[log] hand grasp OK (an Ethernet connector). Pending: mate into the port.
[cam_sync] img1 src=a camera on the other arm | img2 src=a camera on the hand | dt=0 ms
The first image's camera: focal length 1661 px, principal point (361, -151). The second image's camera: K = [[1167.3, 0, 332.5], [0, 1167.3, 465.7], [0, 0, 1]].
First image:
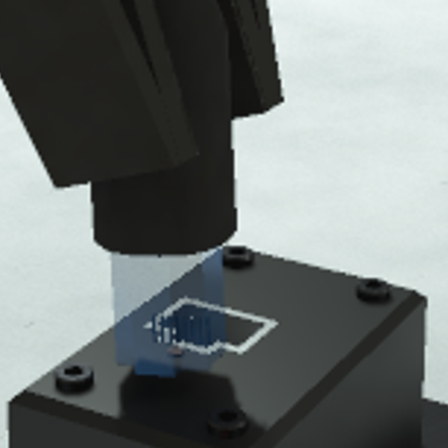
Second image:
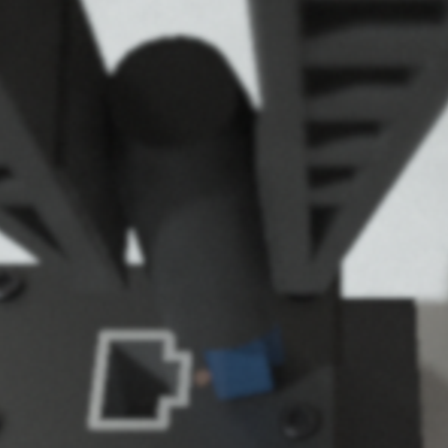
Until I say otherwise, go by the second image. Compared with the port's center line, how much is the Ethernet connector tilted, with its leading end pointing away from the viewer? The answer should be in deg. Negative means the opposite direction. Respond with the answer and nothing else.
5
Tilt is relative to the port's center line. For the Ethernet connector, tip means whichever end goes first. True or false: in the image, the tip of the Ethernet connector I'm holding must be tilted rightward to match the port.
False
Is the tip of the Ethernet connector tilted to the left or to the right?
The tip is tilted to the right.
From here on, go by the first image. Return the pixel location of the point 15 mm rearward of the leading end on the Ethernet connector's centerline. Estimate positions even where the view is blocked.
(165, 237)
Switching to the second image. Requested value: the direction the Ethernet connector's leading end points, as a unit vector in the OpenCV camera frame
[0.05, 0.42, 0.91]
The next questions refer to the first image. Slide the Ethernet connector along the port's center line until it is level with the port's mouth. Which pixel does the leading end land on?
(172, 373)
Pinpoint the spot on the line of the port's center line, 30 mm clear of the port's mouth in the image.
(214, 101)
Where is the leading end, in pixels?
(172, 358)
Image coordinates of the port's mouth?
(211, 324)
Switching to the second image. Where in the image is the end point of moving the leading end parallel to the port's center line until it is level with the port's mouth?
(239, 364)
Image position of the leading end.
(238, 355)
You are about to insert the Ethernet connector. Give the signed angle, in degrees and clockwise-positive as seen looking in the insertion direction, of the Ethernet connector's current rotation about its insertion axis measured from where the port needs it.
-11°
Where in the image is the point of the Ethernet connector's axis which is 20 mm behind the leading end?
(214, 261)
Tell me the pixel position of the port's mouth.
(133, 379)
